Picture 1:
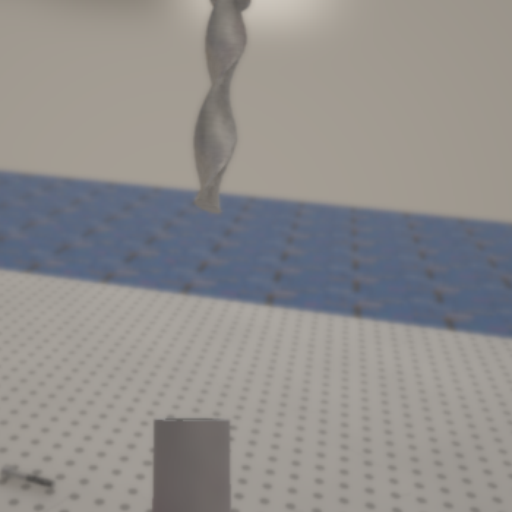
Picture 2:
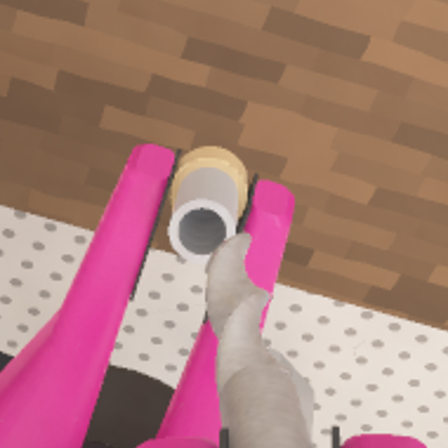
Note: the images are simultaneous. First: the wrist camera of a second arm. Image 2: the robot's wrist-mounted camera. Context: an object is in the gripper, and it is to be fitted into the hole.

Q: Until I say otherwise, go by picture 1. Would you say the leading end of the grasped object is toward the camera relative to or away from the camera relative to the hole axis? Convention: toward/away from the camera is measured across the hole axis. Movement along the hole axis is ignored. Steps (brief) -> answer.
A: Picture 1: leading end at (207, 207), hole at (192, 419)
Picture 2: leading end at (228, 253), hole at (202, 231)
Let g be the gap along the axis, d the offset away from picture 1's camera, and s the offset to the right in picture 1
s ≈ 2.1 mm
In picture 1 it looks 31.0 mm out along the axis: 1.0 g + 0.04 d = 31.0
In picture 2 it looks 2.0 mm out along the axis: 0.34 g - 0.93 d + 0.14 s = 2.0
Solving: g = 30.6 mm, d = 9.4 mm
Answer: away

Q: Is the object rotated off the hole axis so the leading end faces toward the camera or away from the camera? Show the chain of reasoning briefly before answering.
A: If it were straight, the object would be seen about 105° from end-on
It's seen about 107° from end-on
Its back end leans 107 - 105 = 2° away from the camera, so its leading end points toward the camera
Answer: toward

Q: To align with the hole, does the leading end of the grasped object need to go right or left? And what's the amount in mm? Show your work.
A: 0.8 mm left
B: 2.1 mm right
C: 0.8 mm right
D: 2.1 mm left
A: Leading end at (207, 207), hole at (192, 419)
Gap along the axis ≈ 30.6 mm
Pushed straight in, it lands at (207, 416)
Its miss has a component of 15.4 px right
Scale that way ≈ 7.43 px/mm
Offset = 15.4 / 7.43 = 2.1 mm
Answer: D
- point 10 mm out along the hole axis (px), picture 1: (192, 340)
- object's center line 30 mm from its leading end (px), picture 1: (227, 29)
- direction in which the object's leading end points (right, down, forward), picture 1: [-0.11, 0.97, -0.23]
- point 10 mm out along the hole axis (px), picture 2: (198, 256)
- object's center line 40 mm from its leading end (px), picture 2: (264, 431)
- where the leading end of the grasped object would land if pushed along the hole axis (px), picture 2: (235, 177)
